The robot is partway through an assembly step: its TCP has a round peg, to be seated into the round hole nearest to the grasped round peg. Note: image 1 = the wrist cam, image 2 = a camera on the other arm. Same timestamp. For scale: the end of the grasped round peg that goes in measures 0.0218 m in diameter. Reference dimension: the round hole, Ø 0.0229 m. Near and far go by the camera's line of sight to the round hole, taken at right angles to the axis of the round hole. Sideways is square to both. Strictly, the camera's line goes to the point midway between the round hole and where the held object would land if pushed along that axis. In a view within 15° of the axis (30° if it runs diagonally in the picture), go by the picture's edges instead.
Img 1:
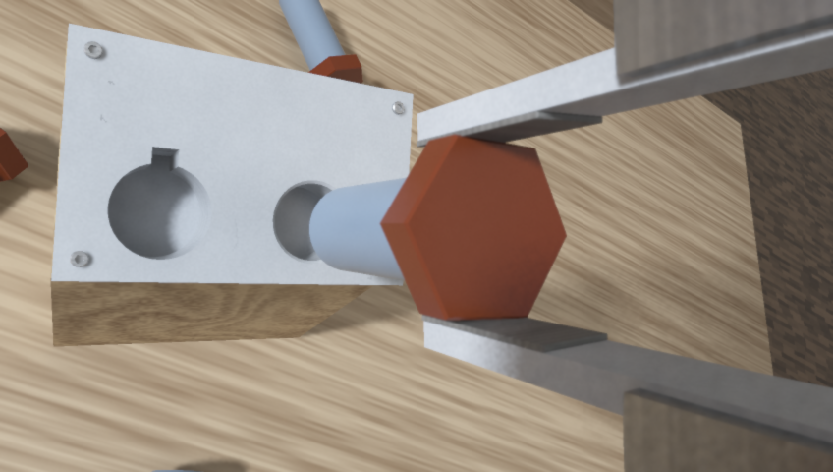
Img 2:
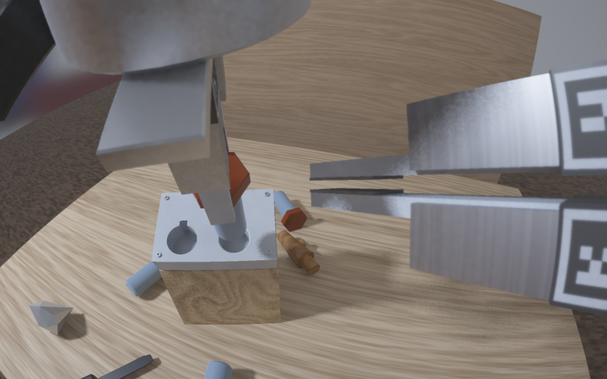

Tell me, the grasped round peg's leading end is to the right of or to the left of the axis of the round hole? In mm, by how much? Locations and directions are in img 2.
0.1 mm right

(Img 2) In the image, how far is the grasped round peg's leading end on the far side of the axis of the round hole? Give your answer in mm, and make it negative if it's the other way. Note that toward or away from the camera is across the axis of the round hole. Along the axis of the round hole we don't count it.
-2.1

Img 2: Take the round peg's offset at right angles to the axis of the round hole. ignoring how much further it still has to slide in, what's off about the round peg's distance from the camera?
it's too close

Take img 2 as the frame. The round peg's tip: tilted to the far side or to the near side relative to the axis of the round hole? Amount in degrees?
0°

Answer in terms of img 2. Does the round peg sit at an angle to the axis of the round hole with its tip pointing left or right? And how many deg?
0°

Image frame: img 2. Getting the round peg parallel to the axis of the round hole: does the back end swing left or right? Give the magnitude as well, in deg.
0°

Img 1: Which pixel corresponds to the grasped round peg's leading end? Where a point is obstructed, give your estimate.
(346, 228)

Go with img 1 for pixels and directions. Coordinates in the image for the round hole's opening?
(313, 222)

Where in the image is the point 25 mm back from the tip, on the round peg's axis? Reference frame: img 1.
(391, 229)

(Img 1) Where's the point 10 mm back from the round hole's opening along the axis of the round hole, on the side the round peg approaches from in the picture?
(326, 221)

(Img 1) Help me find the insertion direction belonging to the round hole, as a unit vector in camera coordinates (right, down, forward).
[-0.50, -0.01, 0.87]

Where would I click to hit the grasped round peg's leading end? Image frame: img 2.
(231, 227)

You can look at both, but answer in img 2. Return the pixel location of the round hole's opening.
(234, 238)

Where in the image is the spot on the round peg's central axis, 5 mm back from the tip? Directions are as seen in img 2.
(230, 224)

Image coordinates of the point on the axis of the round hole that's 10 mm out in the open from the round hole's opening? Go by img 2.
(232, 232)

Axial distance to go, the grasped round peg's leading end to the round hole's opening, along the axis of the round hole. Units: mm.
22.3 mm

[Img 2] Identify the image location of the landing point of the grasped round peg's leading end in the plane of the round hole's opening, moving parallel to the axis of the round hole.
(235, 240)

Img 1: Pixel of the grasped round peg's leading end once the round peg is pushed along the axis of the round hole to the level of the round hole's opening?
(315, 228)

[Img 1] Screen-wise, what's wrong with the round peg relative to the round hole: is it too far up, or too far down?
It's too far down on the screen.

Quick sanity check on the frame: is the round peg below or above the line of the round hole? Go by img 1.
Below
